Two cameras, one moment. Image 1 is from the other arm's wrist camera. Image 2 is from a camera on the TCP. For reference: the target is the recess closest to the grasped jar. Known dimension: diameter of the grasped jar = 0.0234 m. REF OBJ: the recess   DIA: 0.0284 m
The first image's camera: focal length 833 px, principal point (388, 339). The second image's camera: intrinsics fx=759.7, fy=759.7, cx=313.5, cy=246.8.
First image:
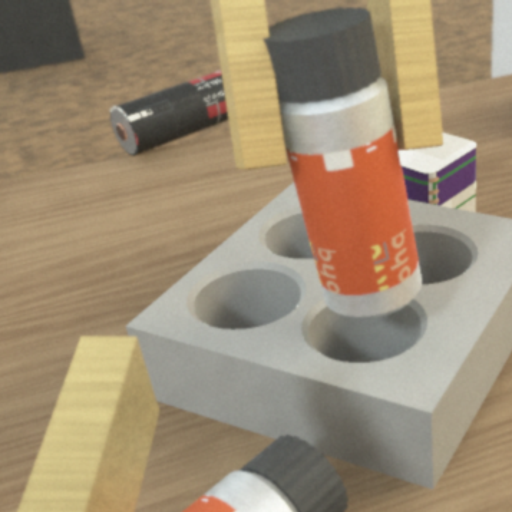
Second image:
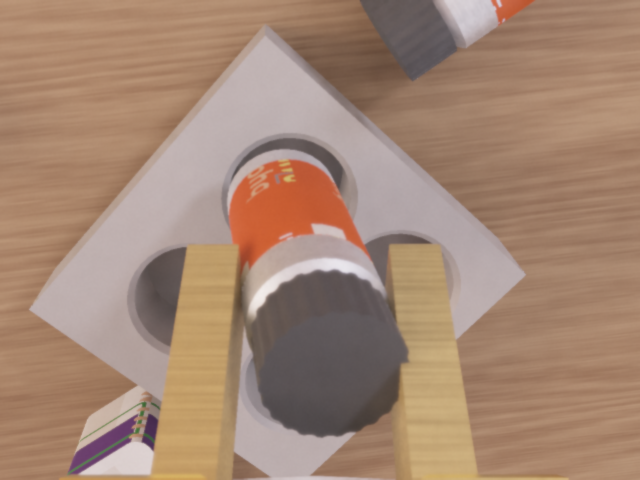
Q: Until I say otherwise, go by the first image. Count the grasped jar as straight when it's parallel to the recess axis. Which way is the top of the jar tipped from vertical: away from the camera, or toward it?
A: away

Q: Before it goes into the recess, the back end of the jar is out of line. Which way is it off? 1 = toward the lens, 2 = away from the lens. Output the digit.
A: 2

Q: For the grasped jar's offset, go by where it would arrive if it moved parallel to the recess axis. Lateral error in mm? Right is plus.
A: 3 mm

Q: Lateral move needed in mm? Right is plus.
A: -3 mm

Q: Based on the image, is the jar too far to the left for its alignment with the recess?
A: No

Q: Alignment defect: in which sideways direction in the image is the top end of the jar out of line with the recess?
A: Left

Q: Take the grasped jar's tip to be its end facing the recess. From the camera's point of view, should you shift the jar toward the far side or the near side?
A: The far side

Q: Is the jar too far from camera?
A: No

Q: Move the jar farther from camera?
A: Yes
